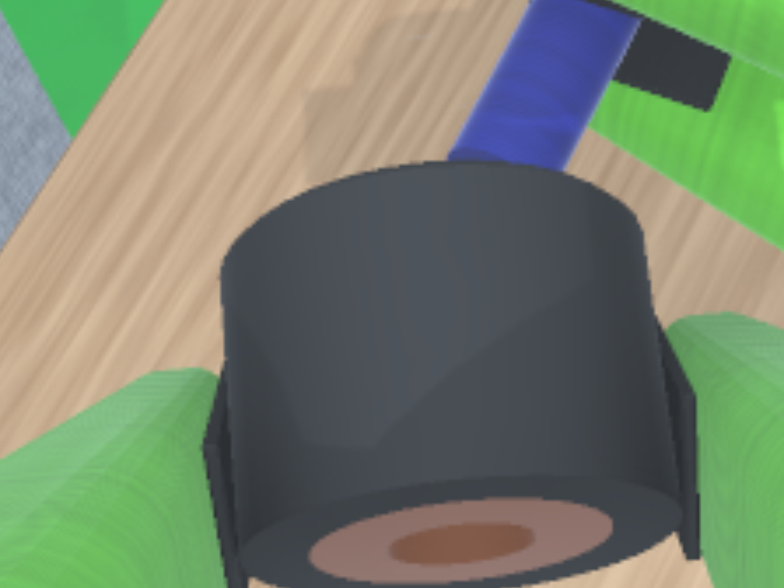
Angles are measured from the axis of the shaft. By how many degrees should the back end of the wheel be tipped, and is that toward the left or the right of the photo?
31°, toward the left.
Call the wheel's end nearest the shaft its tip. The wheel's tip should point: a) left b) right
b
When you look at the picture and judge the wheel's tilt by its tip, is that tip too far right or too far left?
The tip is too far left.
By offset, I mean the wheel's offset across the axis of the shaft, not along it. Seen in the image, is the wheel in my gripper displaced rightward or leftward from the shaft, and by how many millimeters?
Leftward, 1.5 mm
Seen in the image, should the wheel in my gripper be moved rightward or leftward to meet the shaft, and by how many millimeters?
Rightward, 1.5 mm
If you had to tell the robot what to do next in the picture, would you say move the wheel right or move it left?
I'd say move it right.
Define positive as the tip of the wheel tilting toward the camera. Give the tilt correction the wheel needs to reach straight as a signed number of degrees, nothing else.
8
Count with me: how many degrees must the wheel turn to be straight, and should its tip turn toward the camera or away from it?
8 degrees, toward the camera.
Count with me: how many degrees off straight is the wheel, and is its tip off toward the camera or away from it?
8 degrees, away from the camera.
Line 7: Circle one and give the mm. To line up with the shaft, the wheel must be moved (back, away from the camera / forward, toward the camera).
Back, away from the camera, 5.9 mm
